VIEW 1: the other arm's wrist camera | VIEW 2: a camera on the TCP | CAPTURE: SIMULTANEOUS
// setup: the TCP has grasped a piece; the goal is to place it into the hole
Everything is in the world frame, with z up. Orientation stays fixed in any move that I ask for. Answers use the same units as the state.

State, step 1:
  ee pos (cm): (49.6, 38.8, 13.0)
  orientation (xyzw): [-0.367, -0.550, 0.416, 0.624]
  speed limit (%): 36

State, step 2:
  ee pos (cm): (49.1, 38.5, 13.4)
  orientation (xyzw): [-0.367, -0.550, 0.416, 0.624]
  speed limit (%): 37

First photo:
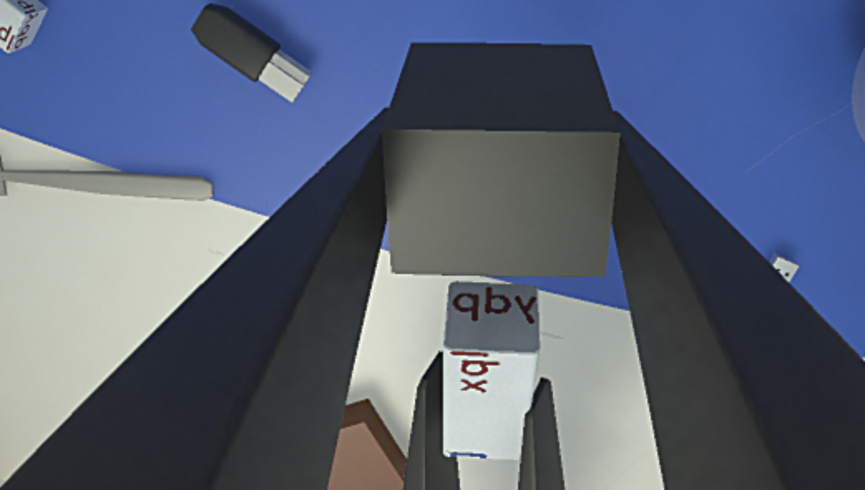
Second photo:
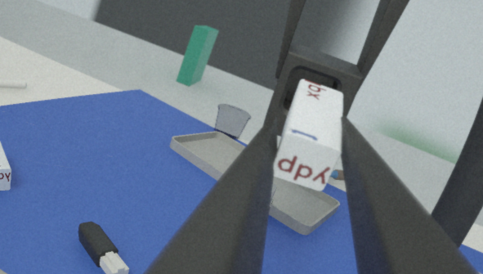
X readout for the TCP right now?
49.1
